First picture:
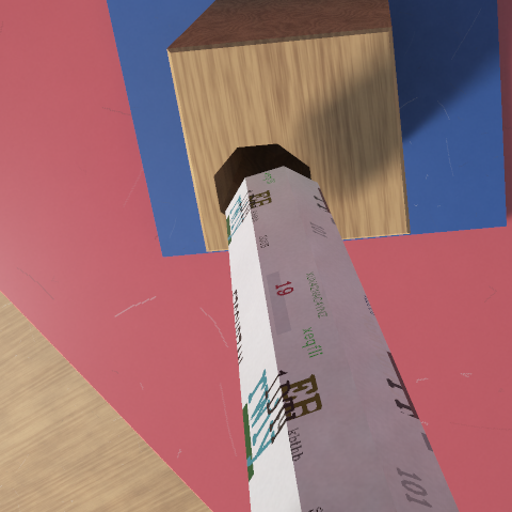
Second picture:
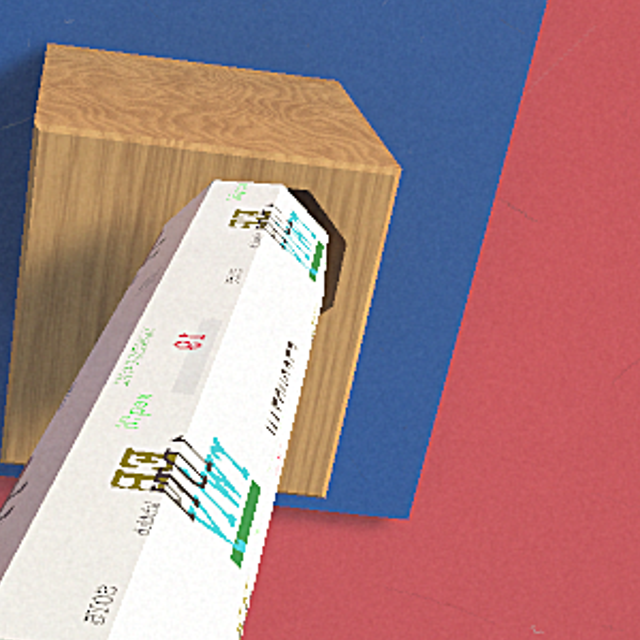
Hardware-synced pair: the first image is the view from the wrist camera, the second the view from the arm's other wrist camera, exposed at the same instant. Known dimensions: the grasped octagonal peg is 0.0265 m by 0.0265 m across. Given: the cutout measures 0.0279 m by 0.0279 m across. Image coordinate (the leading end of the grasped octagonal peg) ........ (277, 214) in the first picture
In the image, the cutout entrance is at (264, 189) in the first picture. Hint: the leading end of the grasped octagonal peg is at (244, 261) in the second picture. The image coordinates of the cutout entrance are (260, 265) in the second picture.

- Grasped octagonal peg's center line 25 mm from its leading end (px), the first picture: (287, 254)
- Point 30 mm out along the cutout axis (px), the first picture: (248, 242)
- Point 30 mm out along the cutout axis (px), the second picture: (281, 330)
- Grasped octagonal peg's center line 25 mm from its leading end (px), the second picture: (221, 318)
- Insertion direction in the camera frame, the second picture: [-0.01, -0.48, 0.88]
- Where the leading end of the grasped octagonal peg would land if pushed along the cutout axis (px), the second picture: (239, 243)
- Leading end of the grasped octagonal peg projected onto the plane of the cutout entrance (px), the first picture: (281, 199)

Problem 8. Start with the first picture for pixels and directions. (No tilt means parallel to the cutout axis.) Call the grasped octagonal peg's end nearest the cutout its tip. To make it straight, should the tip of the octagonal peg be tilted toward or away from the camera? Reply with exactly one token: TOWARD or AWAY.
TOWARD

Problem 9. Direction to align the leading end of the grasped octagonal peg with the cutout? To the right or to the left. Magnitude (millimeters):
Left, 5.4 mm

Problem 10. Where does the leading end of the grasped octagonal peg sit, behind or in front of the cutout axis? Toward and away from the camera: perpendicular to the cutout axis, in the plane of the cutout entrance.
Behind

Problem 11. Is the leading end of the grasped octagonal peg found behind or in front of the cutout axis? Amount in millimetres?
Behind, 1.6 mm

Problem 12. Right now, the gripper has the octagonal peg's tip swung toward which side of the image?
Left

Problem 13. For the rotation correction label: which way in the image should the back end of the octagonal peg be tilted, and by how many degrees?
Left, 11°
